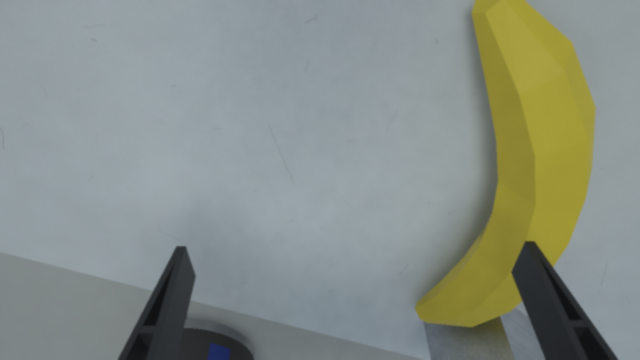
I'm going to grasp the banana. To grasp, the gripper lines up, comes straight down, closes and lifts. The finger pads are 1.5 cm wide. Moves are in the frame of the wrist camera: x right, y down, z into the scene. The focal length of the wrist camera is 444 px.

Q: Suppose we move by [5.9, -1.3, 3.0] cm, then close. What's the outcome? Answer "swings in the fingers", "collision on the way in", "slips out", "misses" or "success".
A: success

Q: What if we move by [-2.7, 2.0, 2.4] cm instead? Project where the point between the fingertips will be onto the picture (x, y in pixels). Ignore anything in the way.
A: [271, 304]
